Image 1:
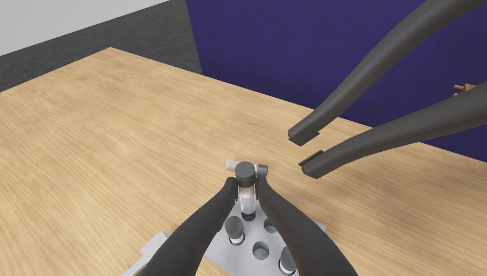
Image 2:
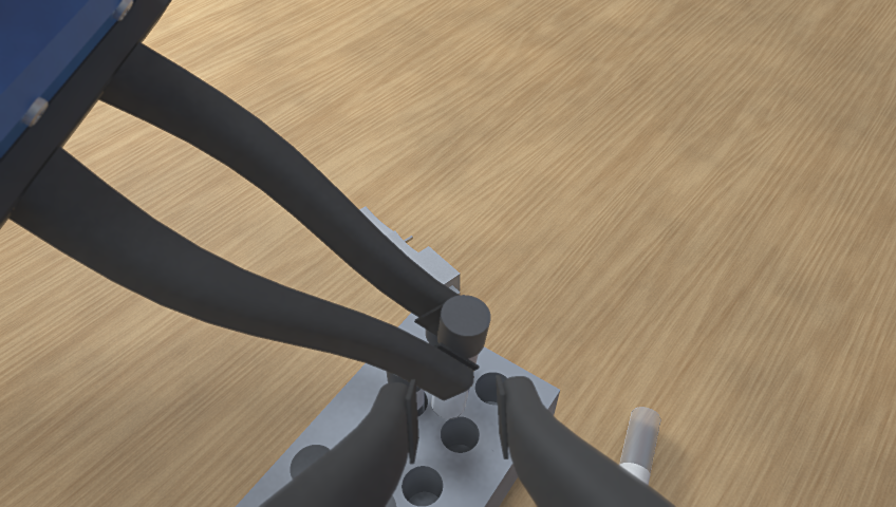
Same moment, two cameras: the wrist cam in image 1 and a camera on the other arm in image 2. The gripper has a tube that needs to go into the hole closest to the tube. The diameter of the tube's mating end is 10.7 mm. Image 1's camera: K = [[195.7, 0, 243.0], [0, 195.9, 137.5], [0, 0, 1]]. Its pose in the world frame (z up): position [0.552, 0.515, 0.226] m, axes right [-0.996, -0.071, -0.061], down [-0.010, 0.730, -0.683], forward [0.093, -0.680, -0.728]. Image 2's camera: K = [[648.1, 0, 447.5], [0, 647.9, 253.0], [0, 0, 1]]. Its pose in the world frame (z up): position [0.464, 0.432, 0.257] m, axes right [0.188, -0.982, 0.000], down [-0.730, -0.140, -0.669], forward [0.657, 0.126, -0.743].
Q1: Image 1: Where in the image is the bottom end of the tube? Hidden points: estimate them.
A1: [248, 208]
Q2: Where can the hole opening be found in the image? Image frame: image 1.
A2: [248, 213]
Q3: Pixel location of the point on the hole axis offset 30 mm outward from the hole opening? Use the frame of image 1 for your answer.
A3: [247, 197]
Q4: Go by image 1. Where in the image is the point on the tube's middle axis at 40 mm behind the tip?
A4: [245, 176]
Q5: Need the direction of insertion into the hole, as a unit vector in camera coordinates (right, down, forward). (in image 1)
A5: [0.06, 0.68, 0.73]
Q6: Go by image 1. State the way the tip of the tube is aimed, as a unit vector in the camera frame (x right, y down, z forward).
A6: [0.06, 0.75, 0.66]
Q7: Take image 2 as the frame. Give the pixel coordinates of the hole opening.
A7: [459, 434]
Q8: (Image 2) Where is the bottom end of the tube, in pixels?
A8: [448, 404]
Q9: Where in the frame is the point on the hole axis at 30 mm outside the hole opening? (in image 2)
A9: [461, 388]
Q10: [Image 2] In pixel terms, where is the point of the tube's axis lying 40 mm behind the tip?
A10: [462, 332]
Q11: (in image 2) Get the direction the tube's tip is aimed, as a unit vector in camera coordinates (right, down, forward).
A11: [-0.09, 0.65, 0.75]
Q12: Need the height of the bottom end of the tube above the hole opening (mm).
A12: 19.6 mm
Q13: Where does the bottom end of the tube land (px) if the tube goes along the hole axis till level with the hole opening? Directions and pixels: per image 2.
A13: [448, 433]
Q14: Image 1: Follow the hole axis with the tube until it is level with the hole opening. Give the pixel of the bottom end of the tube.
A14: [249, 218]
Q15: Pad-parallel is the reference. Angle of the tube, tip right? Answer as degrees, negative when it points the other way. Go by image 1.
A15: 0
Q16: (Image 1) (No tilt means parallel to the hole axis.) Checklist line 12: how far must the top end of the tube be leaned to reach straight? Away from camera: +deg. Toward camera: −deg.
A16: -5°
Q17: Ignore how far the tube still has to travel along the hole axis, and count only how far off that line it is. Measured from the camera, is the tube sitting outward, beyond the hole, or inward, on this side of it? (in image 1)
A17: Inward
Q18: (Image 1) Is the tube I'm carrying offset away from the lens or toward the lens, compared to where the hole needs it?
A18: It's offset toward the lens.
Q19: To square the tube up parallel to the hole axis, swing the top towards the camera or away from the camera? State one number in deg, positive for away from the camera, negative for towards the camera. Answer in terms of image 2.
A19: 1
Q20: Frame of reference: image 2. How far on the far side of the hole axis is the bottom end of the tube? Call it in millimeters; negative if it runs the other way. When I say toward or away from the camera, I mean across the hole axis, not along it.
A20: 0.1
